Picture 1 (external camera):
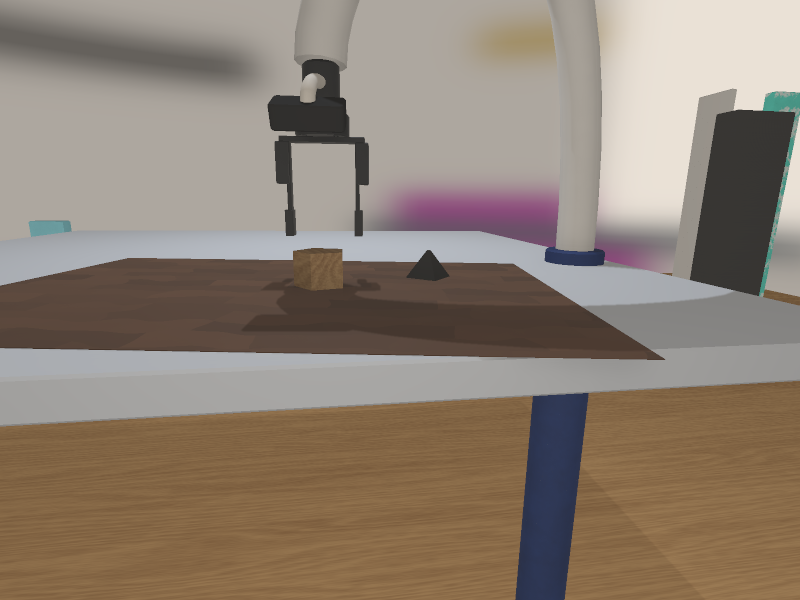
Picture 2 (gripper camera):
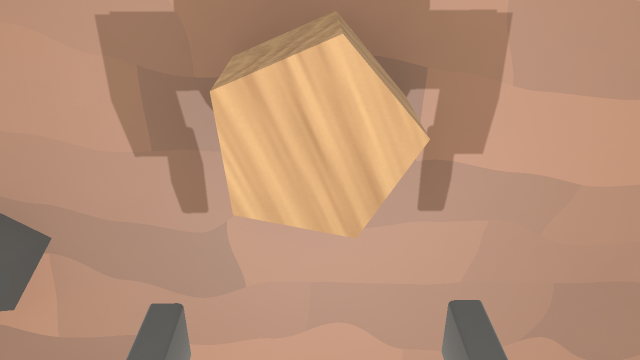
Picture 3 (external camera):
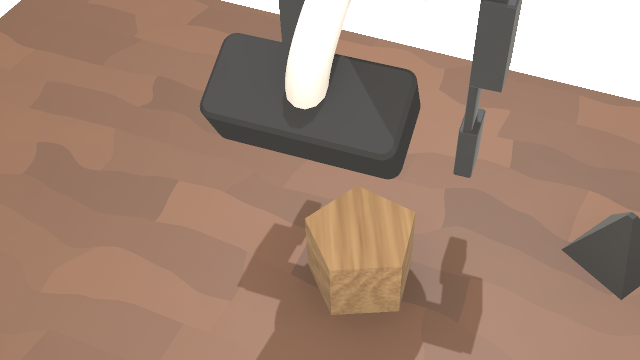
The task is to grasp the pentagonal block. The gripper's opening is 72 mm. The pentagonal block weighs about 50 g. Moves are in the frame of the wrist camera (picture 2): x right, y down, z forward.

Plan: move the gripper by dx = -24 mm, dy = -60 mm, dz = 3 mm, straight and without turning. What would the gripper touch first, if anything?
The pentagonal block

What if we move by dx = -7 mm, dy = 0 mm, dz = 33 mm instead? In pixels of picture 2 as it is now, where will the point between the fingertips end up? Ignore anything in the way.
[296, 300]

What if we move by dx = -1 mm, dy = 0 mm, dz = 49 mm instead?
[314, 290]

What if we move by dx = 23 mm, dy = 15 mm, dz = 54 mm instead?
[376, 325]

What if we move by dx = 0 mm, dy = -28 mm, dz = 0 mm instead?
[316, 227]

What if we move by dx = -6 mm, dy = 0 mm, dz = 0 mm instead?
[295, 328]

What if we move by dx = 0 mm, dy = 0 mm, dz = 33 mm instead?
[317, 301]

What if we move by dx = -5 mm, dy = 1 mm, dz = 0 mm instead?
[298, 332]
